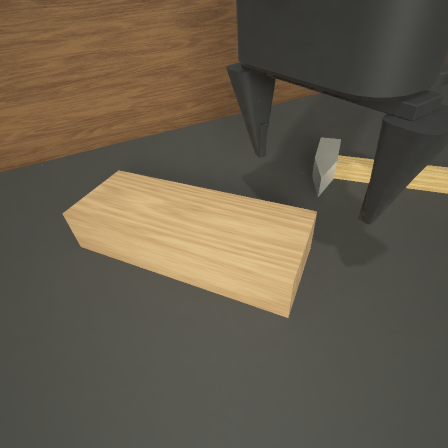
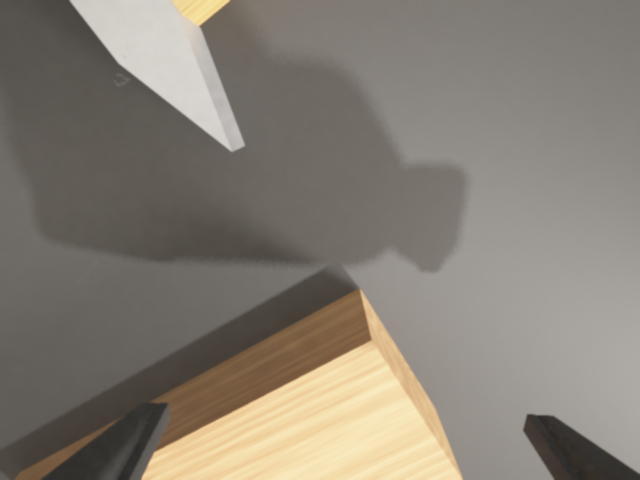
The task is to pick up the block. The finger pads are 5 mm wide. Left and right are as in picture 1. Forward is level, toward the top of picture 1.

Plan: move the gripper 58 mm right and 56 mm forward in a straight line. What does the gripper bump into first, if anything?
Nothing
